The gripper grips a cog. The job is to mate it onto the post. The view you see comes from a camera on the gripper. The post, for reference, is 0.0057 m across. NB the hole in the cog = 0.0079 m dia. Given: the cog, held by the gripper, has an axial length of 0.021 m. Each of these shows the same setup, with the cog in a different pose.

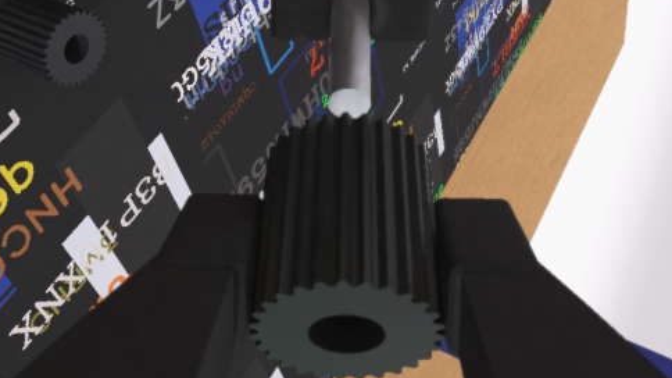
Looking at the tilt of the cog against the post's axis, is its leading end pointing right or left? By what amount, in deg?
0°
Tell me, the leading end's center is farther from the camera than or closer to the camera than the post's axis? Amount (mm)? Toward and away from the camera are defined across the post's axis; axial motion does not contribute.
0 mm
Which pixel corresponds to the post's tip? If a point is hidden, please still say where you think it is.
(349, 103)

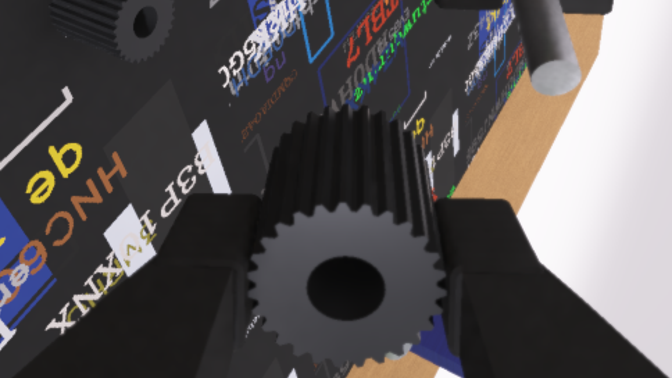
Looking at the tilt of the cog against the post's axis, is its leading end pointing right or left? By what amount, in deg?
left, 3°
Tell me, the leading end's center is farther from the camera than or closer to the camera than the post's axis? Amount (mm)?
farther, 10 mm
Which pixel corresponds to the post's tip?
(556, 78)

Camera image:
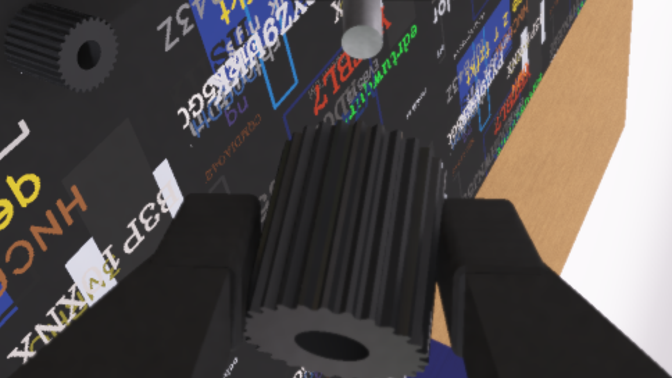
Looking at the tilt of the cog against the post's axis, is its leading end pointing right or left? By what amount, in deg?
right, 9°
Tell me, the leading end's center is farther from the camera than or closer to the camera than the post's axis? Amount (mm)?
farther, 4 mm
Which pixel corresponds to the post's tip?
(362, 42)

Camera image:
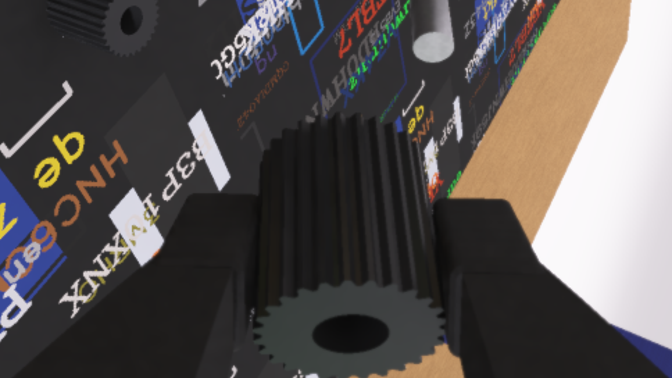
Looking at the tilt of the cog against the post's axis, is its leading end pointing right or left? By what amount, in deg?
left, 3°
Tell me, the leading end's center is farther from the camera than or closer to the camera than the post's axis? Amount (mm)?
0 mm
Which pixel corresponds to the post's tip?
(433, 47)
